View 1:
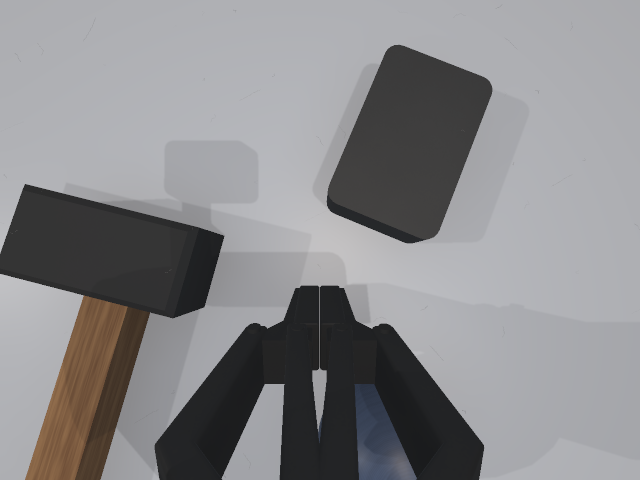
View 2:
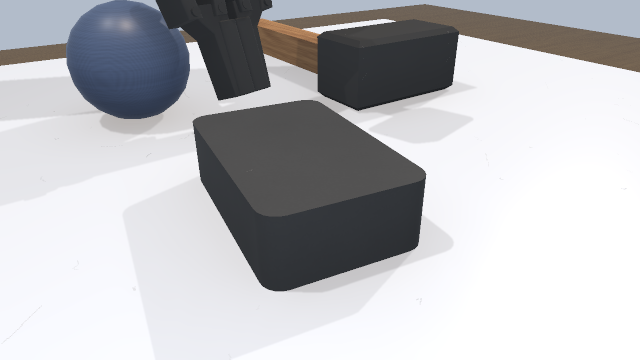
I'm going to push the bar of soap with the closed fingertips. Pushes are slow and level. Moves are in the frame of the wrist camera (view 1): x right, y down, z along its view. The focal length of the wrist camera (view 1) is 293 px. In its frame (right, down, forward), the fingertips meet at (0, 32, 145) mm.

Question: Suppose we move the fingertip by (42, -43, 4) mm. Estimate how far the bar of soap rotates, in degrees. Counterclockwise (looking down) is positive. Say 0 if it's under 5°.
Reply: 13

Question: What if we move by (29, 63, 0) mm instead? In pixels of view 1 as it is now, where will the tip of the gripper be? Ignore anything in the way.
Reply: (378, 430)

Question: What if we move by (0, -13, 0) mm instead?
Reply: (319, 276)

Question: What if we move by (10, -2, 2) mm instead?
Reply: (339, 299)
